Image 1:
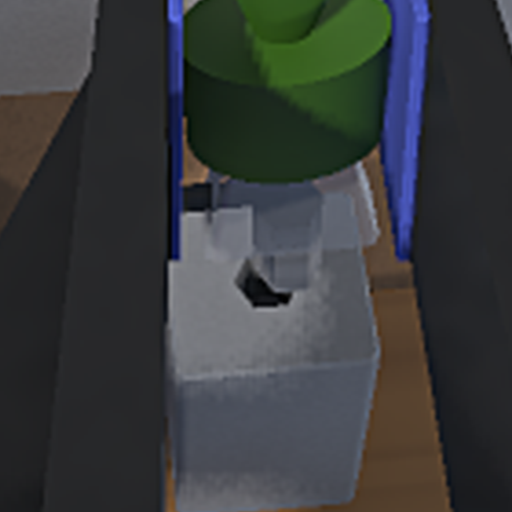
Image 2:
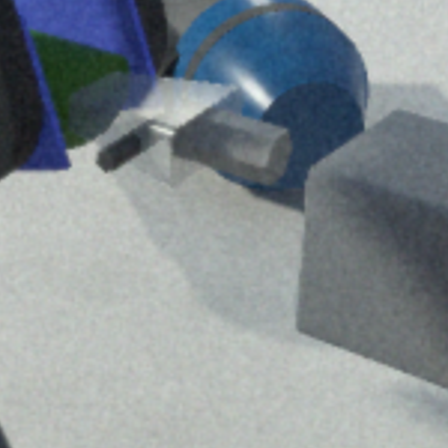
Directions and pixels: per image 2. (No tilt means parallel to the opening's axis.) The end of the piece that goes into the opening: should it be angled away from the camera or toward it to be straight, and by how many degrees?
Toward the camera, 3°
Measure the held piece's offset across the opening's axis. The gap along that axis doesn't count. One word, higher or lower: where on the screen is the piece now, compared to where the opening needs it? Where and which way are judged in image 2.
higher
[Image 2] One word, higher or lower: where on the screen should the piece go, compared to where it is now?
lower
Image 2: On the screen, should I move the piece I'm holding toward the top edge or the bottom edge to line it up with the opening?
bottom
